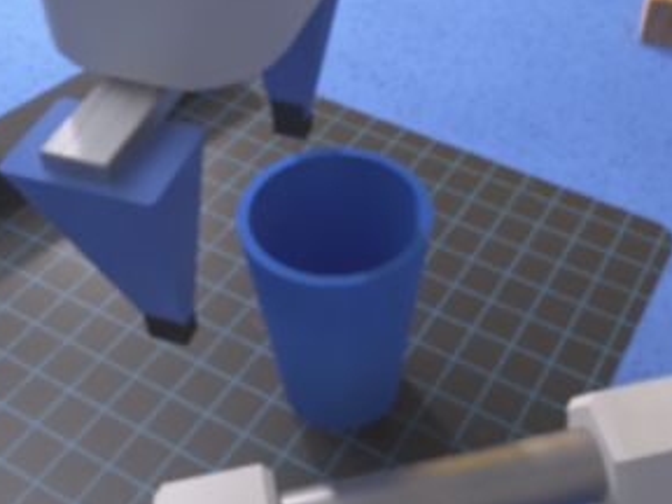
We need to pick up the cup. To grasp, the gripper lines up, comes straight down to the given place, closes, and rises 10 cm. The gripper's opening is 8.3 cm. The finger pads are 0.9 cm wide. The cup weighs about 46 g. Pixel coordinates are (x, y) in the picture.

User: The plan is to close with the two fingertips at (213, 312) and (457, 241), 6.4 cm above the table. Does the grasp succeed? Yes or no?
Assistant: Yes
